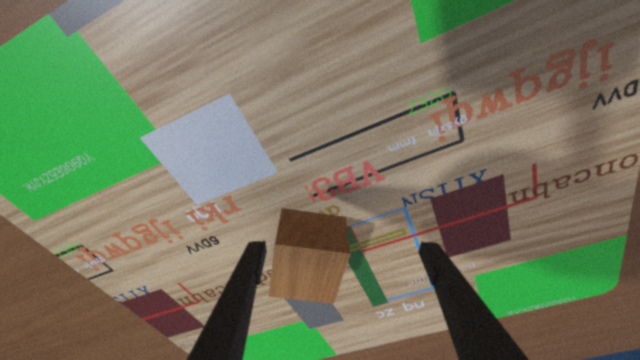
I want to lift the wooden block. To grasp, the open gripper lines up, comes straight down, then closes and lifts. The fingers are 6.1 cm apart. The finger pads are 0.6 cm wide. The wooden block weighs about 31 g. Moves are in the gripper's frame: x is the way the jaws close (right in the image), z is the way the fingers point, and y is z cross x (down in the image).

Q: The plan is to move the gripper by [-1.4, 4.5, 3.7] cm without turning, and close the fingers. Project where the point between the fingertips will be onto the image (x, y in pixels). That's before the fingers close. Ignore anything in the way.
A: [310, 255]

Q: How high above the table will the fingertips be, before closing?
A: 1.6 cm

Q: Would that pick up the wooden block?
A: Yes

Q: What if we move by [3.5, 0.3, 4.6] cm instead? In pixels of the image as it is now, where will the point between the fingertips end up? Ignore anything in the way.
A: [400, 188]

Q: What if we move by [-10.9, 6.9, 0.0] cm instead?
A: [129, 339]

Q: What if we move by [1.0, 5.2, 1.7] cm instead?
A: [353, 292]

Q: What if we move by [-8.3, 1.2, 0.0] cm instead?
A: [142, 266]

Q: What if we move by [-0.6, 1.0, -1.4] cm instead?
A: [327, 293]

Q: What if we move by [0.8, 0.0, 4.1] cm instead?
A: [352, 189]

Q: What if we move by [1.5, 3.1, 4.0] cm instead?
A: [360, 235]
